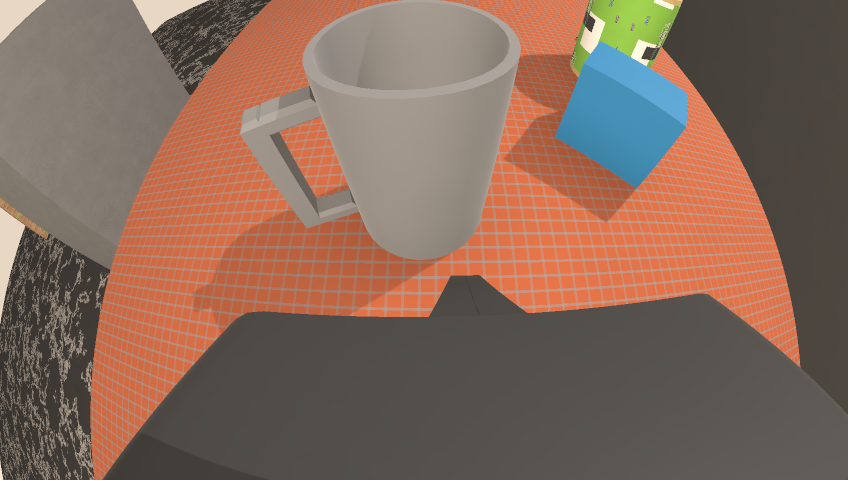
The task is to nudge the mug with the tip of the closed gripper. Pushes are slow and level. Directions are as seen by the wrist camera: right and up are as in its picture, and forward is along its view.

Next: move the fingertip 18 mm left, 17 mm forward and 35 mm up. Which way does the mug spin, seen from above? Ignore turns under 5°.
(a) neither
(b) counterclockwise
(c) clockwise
a

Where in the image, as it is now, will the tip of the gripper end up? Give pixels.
(421, 202)

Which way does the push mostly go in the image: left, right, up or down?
up

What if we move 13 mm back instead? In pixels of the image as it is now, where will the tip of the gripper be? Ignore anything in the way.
(469, 284)

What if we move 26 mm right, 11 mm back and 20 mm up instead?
(532, 232)

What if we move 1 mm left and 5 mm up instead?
(461, 268)

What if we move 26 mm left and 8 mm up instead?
(402, 260)

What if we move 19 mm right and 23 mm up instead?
(507, 226)
